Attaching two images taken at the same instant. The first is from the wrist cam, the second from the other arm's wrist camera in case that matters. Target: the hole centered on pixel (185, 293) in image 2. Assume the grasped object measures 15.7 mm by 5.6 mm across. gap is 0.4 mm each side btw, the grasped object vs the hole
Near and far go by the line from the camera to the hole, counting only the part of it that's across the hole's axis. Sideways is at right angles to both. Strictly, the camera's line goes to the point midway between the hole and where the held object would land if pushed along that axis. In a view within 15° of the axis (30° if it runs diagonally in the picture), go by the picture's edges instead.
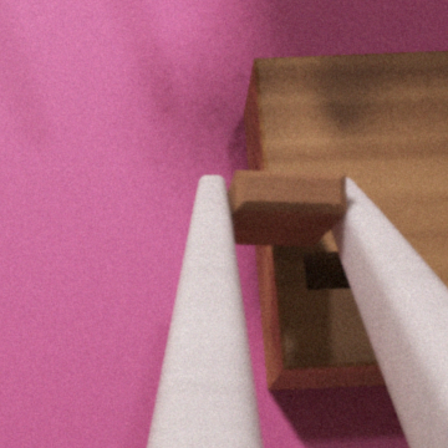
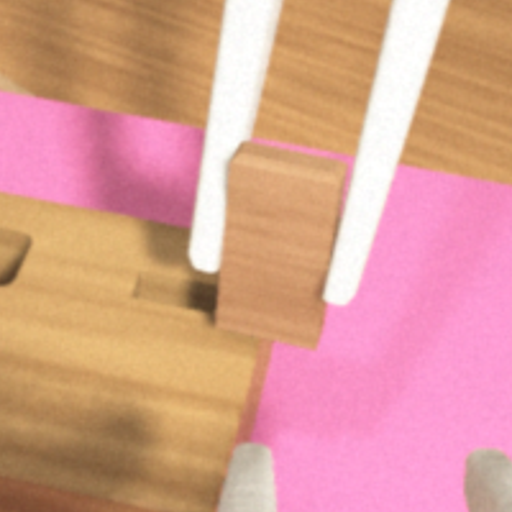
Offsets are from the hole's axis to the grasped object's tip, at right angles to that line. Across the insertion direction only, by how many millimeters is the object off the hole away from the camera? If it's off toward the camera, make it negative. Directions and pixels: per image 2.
-9 mm

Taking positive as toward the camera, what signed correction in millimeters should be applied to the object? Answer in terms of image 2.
-9 mm

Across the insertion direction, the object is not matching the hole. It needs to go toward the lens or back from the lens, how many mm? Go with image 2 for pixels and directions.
Back from the lens, 9 mm.

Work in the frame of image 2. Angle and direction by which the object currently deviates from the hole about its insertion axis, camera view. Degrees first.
4° clockwise

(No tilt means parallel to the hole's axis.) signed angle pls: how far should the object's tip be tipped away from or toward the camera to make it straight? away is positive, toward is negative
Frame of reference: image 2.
+6°

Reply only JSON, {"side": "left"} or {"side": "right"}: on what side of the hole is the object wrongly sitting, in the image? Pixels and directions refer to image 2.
{"side": "right"}

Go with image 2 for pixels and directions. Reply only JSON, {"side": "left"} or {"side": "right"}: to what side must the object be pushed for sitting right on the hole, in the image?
{"side": "left"}

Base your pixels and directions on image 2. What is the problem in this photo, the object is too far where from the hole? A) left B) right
B
